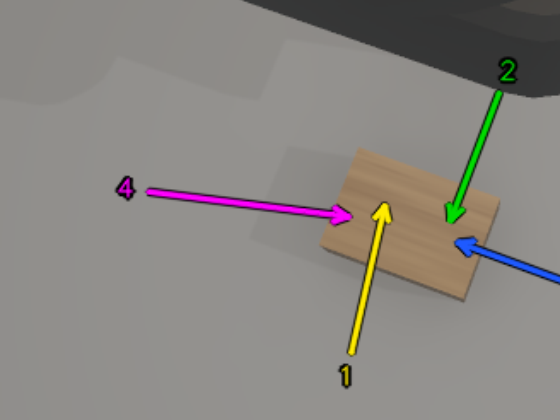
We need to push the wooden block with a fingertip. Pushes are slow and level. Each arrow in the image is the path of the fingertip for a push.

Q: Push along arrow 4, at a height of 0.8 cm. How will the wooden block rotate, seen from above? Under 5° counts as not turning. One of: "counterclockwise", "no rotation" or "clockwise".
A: no rotation

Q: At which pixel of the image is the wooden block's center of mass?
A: (412, 225)

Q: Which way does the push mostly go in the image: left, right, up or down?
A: right

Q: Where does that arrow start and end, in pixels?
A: From (148, 191) to (347, 216)
